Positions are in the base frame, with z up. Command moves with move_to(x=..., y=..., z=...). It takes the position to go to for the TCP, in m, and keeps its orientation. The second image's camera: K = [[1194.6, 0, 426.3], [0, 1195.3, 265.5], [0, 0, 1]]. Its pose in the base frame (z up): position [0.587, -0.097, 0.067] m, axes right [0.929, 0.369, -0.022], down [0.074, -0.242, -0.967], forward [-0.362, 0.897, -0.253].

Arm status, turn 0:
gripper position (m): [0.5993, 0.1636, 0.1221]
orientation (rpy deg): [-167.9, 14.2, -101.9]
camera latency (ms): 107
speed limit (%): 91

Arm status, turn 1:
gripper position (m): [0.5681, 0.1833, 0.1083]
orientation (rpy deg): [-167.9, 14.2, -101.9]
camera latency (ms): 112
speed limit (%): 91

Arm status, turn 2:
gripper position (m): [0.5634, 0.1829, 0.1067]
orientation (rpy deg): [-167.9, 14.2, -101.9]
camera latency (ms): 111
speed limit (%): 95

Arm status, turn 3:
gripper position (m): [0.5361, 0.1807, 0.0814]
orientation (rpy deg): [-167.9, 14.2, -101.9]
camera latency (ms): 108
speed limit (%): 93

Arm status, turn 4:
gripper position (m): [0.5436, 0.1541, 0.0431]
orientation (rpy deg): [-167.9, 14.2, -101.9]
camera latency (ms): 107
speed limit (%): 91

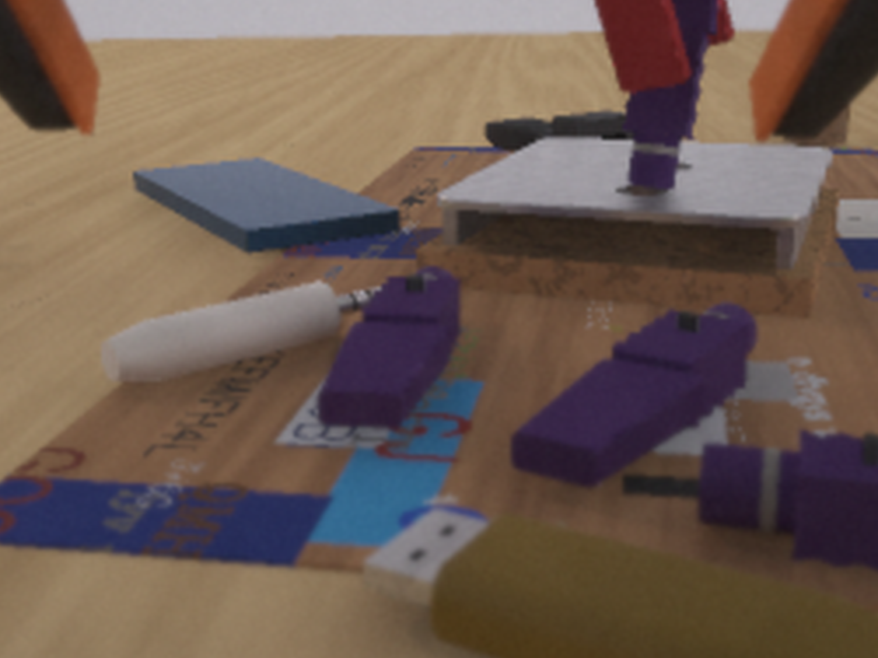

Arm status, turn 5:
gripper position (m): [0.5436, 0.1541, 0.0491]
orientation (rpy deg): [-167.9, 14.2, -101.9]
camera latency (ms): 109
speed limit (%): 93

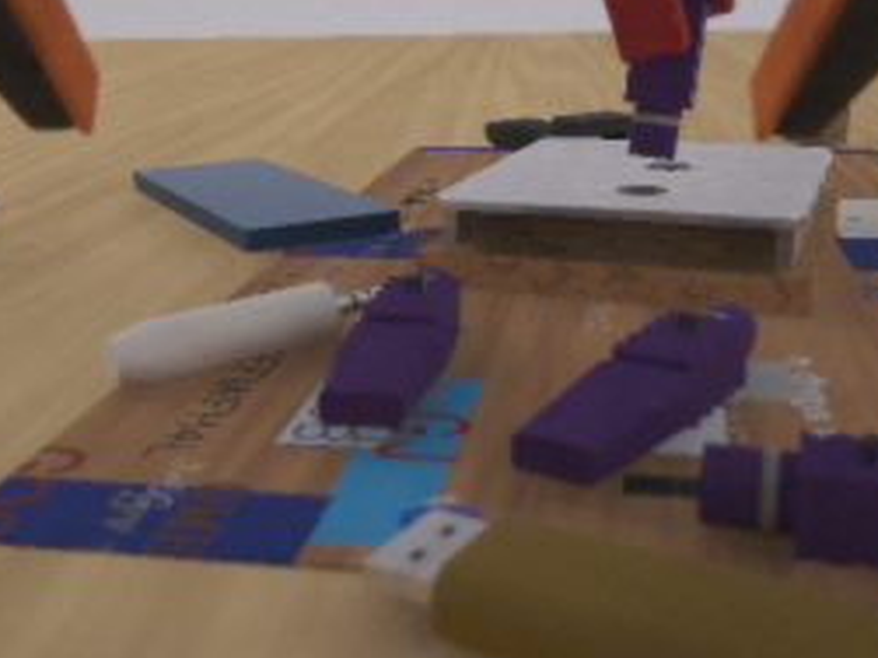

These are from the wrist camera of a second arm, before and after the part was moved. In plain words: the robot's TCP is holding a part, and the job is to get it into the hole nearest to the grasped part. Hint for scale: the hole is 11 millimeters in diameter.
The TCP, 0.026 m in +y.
move_to(x=0.5436, y=0.1801, z=0.0491)
